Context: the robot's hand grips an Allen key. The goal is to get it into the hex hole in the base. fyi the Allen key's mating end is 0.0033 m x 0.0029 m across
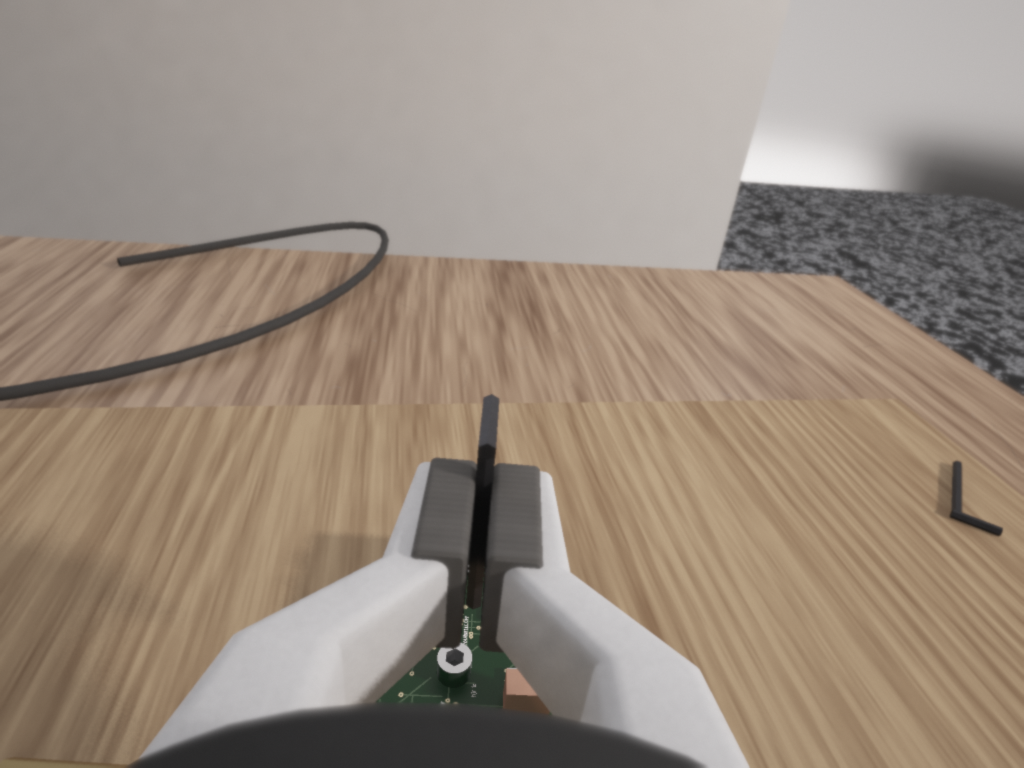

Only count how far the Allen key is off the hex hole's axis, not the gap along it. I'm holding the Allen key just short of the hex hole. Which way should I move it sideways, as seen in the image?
Left.
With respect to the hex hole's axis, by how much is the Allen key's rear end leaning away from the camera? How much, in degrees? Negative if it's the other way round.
0.0
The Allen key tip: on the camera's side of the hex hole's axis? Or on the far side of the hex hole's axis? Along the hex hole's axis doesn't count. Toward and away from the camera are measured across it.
Camera's side
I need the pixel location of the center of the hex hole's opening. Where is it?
[454, 657]
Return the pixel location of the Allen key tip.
[473, 603]
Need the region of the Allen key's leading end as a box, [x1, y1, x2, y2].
[465, 596, 481, 609]
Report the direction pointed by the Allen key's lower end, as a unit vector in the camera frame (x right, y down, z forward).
[-0.09, 0.86, 0.51]
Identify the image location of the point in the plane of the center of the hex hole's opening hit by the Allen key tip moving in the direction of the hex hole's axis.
[468, 663]
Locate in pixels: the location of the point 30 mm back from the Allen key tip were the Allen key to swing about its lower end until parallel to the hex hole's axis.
[484, 481]
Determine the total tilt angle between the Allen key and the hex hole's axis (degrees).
0.0 deg
